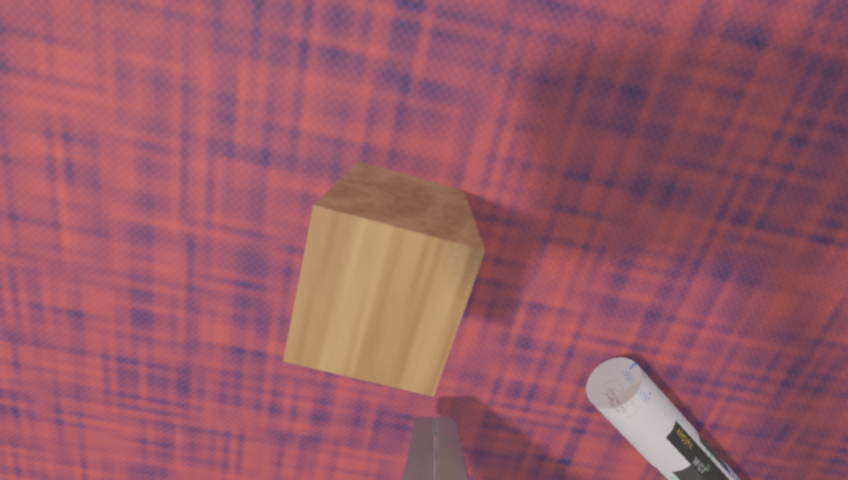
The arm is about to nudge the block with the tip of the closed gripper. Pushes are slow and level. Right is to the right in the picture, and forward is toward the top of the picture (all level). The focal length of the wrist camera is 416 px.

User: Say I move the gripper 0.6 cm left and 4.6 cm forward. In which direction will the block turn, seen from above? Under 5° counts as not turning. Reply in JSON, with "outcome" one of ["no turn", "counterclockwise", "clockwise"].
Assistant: {"outcome": "counterclockwise"}
